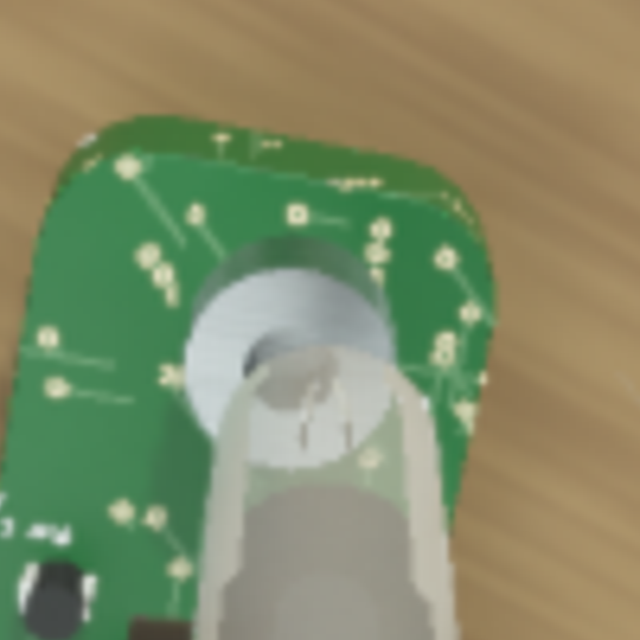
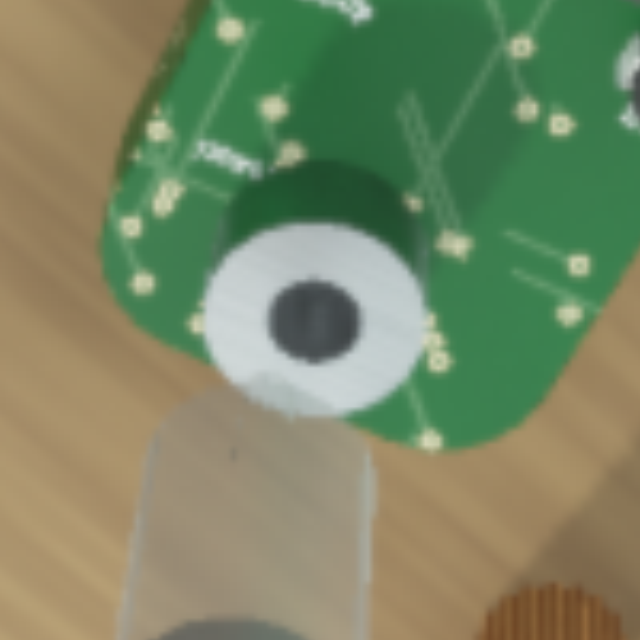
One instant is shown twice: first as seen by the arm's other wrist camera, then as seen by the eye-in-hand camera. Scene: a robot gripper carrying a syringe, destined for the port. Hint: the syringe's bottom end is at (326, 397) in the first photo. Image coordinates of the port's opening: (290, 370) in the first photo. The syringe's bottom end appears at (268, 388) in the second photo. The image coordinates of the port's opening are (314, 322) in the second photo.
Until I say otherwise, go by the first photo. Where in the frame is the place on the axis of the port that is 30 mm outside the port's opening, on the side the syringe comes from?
(285, 486)
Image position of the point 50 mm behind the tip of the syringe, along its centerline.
(325, 625)
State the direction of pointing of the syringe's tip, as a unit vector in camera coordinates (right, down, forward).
[-0.03, -0.32, 0.95]
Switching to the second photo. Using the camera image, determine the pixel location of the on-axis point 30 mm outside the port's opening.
(298, 519)
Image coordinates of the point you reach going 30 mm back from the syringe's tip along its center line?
(246, 601)
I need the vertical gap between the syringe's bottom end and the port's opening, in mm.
10.7 mm
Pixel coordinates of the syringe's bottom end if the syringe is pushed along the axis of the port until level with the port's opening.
(275, 322)
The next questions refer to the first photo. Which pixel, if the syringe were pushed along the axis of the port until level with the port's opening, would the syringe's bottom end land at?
(326, 359)
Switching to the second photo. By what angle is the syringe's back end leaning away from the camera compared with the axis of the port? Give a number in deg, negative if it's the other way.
0
